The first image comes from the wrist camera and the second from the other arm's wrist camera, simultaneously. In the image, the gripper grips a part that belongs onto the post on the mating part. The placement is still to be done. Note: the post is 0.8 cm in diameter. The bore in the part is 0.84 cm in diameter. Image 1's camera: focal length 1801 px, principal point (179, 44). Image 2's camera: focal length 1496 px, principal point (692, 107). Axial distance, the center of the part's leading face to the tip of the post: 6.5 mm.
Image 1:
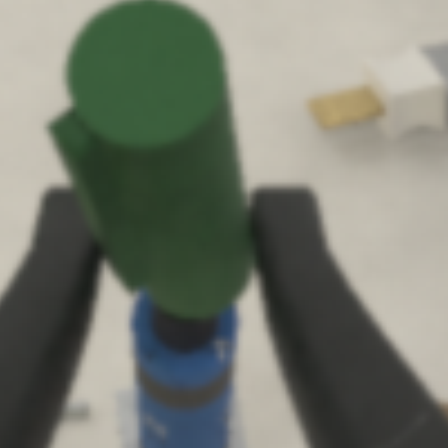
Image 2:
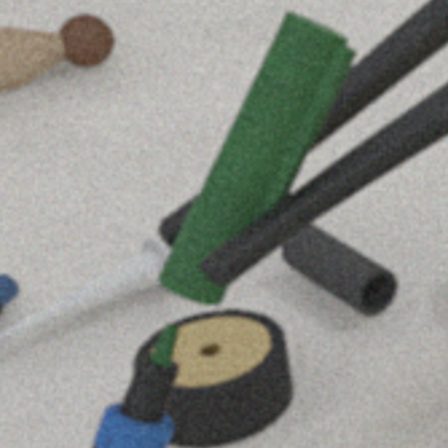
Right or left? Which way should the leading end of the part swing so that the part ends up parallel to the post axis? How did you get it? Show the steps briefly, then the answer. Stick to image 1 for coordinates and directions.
Leading end at (196, 261)
50 mm back along its center line: (150, 88)
If it were straight, that would be at (201, 46)
The difference has a component of 50.3 px left
At about 12.89 px/mm, that's 50.3 / 12.89 = 3.9 mm
Its rear end leans asin(3.9 / 50) = 4° that way, so its leading end points right
Final answer: left
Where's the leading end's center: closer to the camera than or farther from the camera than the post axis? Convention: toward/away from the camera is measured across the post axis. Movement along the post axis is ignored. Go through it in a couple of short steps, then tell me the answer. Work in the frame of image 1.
Image 1: leading end at (196, 261), post at (185, 270)
Image 2: leading end at (189, 291), post at (173, 325)
Let g be the gap along the axis, d the offset away from image 1's camera, and s the offset to the right in image 1
s ≈ 1.1 mm
In image 1 it looks 1.0 mm out along the axis: 0.33 g + 0.95 d - 0.01 s = 1.0
In image 2 it looks 6.7 mm out along the axis: 0.97 g - 0.12 d + 0.23 s = 6.7
Solving: g = 6.5 mm, d = -1.2 mm
Final answer: closer
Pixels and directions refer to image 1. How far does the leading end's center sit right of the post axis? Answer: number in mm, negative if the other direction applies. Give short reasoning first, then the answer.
Leading end at (196, 261), post at (185, 270)
Gap along the axis ≈ 6.5 mm
Pushed straight on, it lands at (195, 281)
Its miss has a component of 10.5 px right
Scale that way ≈ 9.41 px/mm
Offset = 10.5 / 9.41 = 1.1 mm
Final answer: 1.1
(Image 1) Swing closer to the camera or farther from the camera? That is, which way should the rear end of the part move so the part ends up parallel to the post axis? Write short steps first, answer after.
Leading end at (196, 261)
50 mm back along its center line: (150, 88)
If it were straight, that would be at (201, 46)
The difference has a component of 41.0 px closer to the camera
At about 11.64 px/mm, that's 41.0 / 11.64 = 3.5 mm
Its rear end leans asin(3.5 / 50) = 4° that way, so its leading end points farther from the camera
Final answer: farther
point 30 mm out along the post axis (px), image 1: (186, 162)
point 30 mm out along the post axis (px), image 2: (229, 170)
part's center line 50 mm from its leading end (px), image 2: (308, 44)
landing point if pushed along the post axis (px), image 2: (177, 324)
